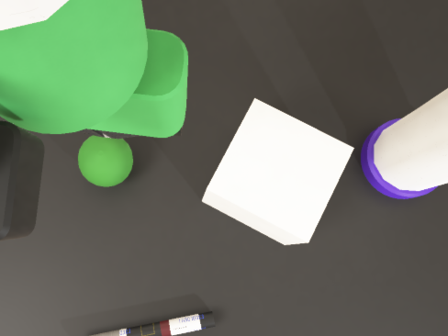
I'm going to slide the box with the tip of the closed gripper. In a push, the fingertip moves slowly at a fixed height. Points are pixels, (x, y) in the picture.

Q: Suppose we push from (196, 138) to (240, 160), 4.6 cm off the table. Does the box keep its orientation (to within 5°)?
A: Yes.
